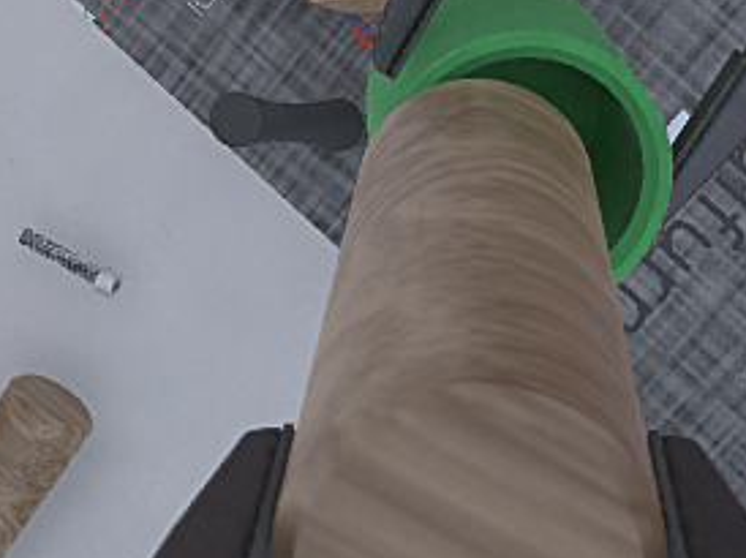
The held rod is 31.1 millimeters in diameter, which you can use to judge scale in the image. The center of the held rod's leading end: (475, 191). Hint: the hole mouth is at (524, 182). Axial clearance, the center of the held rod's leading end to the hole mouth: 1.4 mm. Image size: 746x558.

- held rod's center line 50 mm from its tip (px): (472, 335)
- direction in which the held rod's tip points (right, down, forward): [0.02, -0.42, 0.91]
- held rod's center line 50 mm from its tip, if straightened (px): (517, 335)
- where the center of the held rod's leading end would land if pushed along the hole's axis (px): (474, 187)
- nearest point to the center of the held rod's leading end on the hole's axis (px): (525, 185)
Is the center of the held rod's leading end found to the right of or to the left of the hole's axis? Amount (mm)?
left, 6.5 mm
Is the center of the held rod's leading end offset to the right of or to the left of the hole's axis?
left
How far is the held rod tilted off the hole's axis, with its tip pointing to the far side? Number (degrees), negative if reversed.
2
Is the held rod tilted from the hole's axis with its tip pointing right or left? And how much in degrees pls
right, 5°
